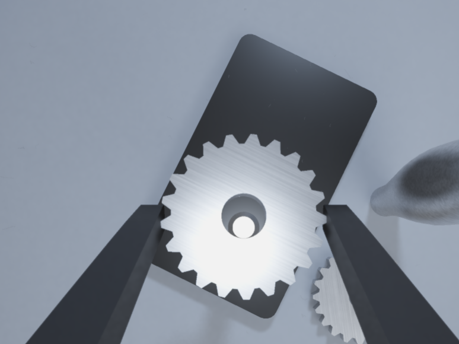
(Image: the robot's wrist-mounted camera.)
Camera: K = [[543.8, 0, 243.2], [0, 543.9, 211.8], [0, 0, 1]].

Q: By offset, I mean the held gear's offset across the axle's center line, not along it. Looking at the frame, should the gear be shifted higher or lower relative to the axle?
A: Lower
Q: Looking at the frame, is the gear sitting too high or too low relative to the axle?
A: Too high
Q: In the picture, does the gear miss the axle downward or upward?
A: It misses upward in the picture.
